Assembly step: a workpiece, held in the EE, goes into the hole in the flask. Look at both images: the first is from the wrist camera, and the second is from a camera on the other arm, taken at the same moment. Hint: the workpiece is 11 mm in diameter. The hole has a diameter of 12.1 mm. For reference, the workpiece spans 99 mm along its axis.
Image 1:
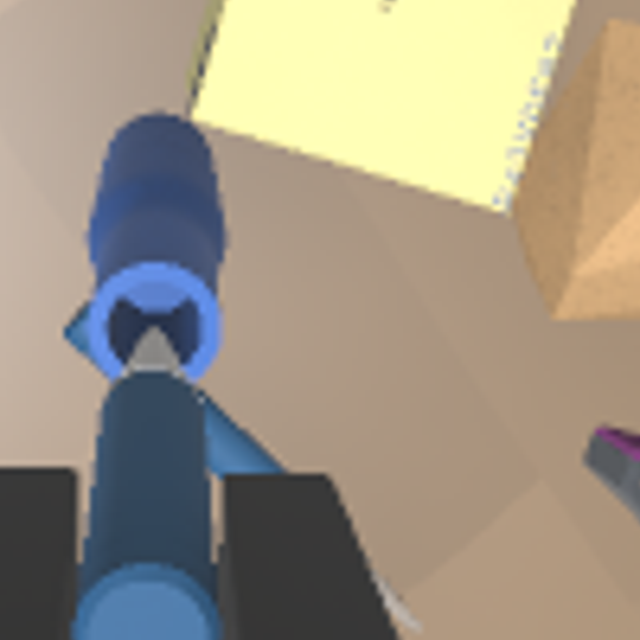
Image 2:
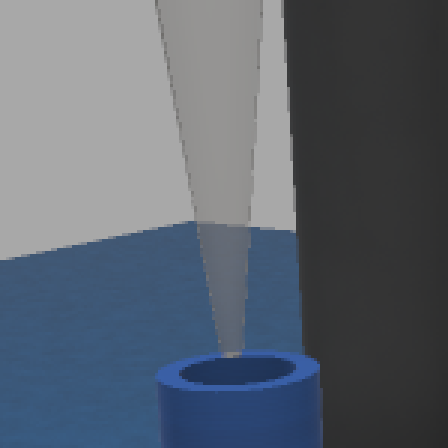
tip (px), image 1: [154, 336]
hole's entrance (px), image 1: [154, 328]
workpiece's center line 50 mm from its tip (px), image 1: [151, 451]
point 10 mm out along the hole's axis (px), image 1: [154, 347]
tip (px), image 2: [231, 355]
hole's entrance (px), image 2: [238, 370]
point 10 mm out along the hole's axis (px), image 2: [232, 276]
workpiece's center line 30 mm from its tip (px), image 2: [213, 64]
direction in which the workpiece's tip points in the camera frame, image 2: [0.03, 0.98, 0.22]
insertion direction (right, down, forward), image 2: [0.03, 0.98, 0.22]
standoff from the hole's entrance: 1.7 mm
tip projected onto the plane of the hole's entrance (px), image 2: [232, 371]
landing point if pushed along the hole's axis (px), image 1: [154, 333]
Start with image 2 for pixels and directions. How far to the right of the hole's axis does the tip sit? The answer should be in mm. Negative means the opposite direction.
-0.6
